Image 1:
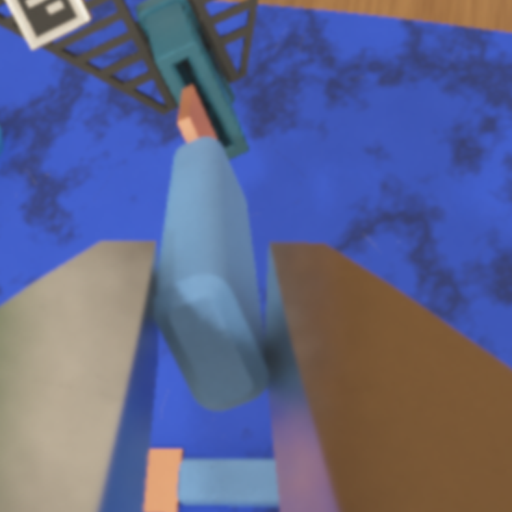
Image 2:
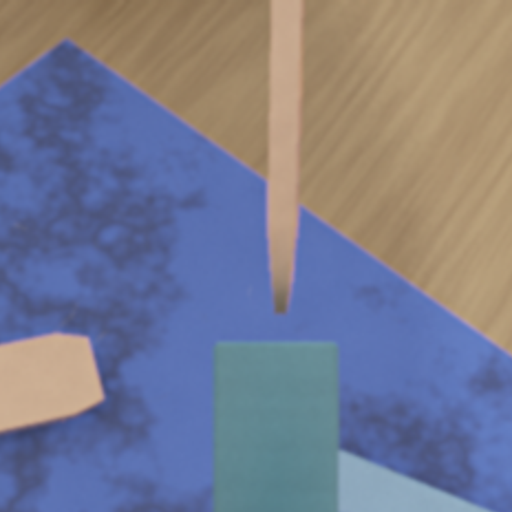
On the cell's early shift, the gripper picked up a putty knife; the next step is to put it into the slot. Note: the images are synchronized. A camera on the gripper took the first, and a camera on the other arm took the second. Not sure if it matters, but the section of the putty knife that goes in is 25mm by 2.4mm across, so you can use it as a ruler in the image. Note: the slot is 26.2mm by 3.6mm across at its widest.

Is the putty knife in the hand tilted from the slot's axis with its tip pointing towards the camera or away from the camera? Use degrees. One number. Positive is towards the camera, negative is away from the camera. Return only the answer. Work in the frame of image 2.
-19

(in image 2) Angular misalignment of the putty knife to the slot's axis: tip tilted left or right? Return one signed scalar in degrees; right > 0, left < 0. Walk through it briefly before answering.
Tip at (283, 303)
20 mm back along its center line: (288, 87)
If it were straight, that would be at (283, 104)
The difference has a component of 4.7 px right
At about 10.25 px/mm, that's 4.7 / 10.25 = 0.5 mm
Its rear end leans asin(0.5 / 20) = 1° that way, so its tip points left
Answer: -1

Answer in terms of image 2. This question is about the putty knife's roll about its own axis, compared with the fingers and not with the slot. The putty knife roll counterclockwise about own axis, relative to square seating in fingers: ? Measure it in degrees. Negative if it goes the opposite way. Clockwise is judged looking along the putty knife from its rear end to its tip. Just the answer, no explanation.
+24

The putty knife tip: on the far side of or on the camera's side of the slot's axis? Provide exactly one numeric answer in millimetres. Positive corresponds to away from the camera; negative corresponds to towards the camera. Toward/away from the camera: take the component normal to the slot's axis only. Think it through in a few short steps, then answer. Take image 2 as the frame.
Image 2: tip at (283, 303), slot at (275, 371)
Image 1: tip at (210, 129), slot at (204, 107)
Let g be the gap along the axis, d the offset away from image 2's camera, and s the offset to the right in image 2
s ≈ 0.7 mm
In image 2 it looks 6.8 mm out along the axis: 0.99 g - 0.15 d = 6.8
In image 1 it looks 5.3 mm out along the axis: 0.47 g + 0.87 d + 0.11 s = 5.3
Solving: g = 7.2 mm, d = 2.1 mm
Answer: +2.1
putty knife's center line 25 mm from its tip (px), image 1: (210, 155)
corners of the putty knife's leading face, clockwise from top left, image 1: (190, 93), (195, 91), (229, 165), (224, 167)
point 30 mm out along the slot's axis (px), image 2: (275, 66)
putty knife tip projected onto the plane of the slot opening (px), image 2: (283, 374)
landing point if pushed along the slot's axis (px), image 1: (205, 115)

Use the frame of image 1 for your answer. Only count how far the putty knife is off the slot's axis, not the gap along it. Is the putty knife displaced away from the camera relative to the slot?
Yes

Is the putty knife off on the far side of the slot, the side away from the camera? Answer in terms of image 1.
Yes
